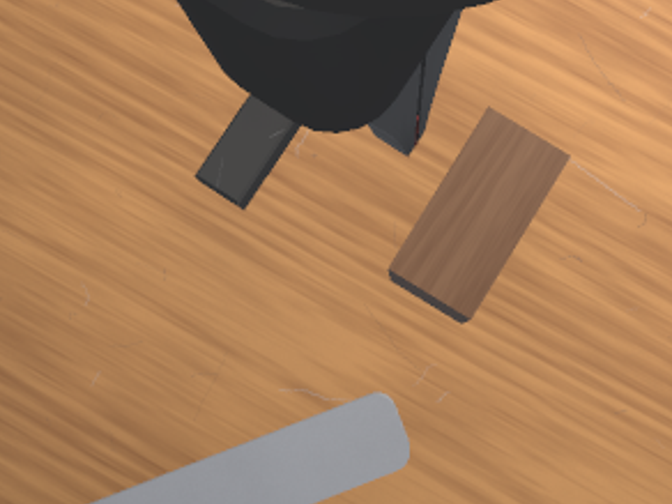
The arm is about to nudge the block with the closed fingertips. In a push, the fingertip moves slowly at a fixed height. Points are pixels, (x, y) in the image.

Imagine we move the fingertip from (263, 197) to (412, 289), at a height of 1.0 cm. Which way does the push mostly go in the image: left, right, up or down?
right

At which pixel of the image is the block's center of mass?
(473, 223)

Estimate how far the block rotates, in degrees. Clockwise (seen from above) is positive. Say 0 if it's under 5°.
-21
